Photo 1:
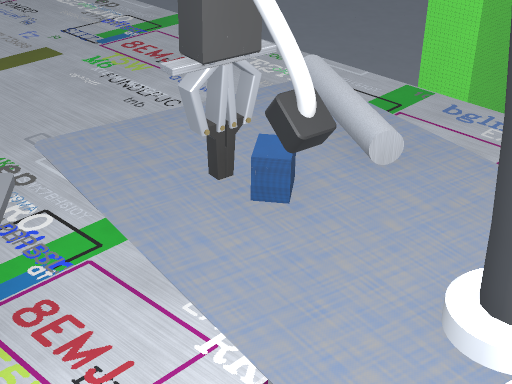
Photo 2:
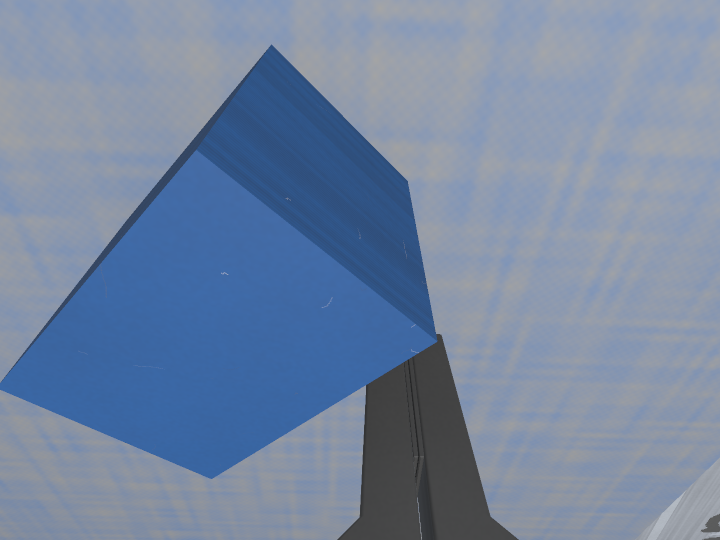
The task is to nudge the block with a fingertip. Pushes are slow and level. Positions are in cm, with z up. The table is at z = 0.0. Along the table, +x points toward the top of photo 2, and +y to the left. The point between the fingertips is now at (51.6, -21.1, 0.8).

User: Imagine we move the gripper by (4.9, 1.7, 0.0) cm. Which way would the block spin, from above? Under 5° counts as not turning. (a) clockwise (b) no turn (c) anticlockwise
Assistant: c
